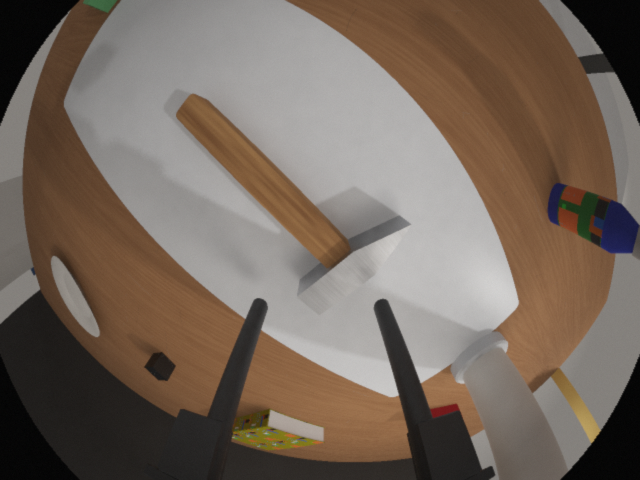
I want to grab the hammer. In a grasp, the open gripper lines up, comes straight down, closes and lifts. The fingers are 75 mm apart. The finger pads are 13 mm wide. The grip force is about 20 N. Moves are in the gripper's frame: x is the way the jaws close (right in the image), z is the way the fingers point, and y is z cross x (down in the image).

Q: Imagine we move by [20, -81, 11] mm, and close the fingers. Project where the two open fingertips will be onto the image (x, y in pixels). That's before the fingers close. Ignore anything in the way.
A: [291, 185] and [410, 188]

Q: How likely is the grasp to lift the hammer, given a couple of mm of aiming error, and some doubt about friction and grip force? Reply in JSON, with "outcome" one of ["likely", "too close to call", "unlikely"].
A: {"outcome": "unlikely"}

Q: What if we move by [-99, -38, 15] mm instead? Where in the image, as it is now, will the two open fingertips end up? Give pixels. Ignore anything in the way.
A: [160, 245] and [235, 247]

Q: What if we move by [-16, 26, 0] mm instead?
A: [252, 328] and [347, 331]

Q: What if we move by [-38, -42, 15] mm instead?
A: [217, 241] and [320, 242]
